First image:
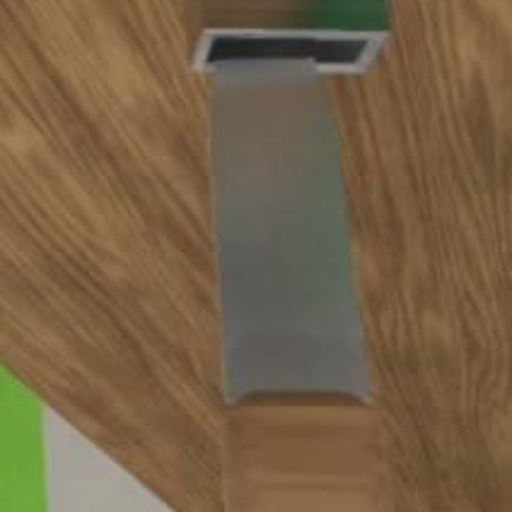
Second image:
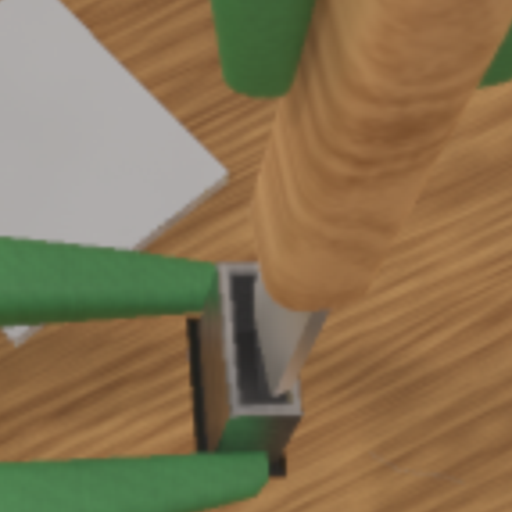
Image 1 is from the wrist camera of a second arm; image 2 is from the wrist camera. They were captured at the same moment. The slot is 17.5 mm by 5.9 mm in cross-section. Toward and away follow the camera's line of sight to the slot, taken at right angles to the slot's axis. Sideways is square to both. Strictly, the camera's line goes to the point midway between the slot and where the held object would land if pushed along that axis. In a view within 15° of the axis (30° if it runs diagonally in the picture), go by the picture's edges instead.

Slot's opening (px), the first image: (287, 54)
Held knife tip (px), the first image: (263, 61)
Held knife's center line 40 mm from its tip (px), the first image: (297, 410)
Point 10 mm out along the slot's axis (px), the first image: (298, 132)
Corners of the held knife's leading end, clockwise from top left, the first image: (215, 59), (313, 58), (312, 62), (214, 64)
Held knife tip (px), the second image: (266, 354)
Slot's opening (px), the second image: (260, 335)
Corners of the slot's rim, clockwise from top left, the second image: (231, 273), (277, 271), (289, 400), (242, 401)
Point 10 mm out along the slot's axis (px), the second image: (270, 308)
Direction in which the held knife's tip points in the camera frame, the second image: [0.08, 0.31, 0.95]
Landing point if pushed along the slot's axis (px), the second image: (265, 356)
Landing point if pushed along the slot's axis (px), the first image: (262, 55)
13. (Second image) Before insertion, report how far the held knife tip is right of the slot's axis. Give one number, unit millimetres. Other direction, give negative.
1.6
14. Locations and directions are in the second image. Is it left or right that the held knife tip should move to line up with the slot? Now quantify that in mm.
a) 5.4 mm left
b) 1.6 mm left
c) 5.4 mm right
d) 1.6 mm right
b
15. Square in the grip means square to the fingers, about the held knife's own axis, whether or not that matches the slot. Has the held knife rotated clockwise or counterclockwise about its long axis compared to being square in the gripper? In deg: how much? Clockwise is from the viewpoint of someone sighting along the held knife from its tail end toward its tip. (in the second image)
Counterclockwise, 6 deg
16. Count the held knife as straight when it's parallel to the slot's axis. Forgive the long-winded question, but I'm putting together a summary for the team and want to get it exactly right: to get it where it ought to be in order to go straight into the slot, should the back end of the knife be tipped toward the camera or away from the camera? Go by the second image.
Away
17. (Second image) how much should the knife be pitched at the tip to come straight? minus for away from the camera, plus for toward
+3°
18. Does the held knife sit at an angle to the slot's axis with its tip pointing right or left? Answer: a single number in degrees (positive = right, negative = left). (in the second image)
0
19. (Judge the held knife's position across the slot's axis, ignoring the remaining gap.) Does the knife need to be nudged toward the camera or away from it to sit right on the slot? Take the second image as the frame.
Away from it
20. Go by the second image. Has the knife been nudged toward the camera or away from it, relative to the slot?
Toward it
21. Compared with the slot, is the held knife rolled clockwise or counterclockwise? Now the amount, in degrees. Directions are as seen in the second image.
Counterclockwise, 7 deg
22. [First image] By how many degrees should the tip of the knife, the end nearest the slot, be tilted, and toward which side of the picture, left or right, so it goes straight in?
2° to the left
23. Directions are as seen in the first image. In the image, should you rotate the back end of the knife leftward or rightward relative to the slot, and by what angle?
Rightward, 2°
